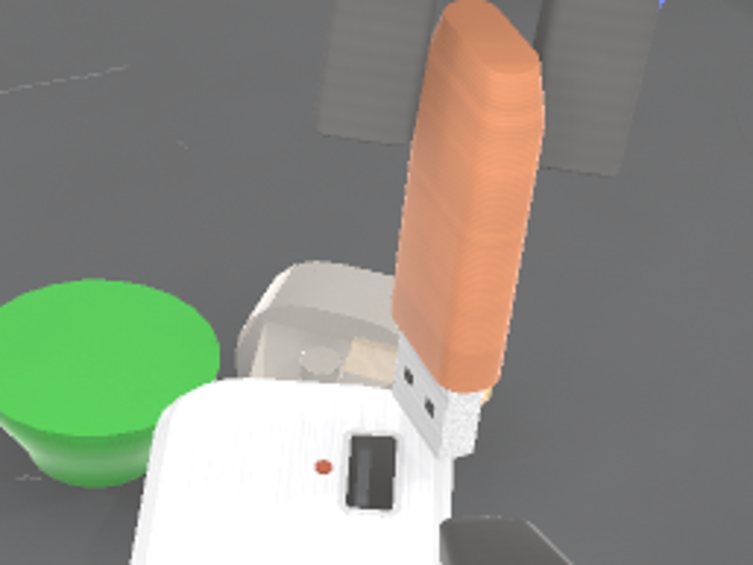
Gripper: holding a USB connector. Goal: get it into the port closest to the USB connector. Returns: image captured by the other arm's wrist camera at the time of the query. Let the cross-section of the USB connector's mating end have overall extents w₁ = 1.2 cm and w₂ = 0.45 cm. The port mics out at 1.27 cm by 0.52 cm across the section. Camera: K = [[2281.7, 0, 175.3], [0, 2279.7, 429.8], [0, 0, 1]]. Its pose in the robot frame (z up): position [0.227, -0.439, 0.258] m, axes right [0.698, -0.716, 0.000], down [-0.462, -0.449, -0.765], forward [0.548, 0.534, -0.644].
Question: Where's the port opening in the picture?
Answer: (371,471)
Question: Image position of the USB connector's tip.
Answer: (431,423)
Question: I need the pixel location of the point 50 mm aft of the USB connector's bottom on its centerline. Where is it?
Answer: (488,56)
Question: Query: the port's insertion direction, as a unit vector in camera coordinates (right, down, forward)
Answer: [0.00, 0.76, 0.64]
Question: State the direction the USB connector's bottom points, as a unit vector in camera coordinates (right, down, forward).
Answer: [-0.03, 0.72, 0.70]
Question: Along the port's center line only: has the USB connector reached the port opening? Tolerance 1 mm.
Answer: no
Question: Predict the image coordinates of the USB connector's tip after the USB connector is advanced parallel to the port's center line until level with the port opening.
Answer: (429,446)
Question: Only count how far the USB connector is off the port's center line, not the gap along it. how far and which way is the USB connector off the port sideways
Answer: 6 mm right
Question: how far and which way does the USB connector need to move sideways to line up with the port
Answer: 6 mm left
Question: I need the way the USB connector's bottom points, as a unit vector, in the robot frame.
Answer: [0.03, 0.07, -1.00]
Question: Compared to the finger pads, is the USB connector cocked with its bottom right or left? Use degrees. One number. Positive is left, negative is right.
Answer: -2.6
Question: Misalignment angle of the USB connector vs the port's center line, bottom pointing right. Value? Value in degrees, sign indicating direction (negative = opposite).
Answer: -2.3
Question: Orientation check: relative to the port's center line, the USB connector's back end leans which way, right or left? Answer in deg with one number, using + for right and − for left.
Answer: 2.3
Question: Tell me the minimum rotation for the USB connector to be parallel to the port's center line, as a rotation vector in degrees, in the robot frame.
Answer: [-4, 2, 0]
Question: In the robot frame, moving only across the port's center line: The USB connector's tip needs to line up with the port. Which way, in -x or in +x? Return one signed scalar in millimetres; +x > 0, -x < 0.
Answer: -8
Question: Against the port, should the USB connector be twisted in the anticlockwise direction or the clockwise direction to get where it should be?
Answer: clockwise
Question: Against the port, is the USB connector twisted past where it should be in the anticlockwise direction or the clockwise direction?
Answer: anticlockwise
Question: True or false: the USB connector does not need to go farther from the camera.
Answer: True
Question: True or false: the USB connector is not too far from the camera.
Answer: False
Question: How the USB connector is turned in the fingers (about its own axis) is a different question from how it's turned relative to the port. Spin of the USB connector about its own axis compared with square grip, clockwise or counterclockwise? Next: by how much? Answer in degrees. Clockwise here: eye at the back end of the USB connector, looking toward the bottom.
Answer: counterclockwise, 29.7 deg
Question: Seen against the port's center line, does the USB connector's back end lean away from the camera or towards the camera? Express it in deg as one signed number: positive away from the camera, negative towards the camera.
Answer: -3.9
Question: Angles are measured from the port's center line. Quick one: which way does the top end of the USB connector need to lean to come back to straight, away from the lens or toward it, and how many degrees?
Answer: Away from the lens, 3.9°
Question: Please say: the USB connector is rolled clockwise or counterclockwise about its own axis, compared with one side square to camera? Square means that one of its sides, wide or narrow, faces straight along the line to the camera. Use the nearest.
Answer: counterclockwise
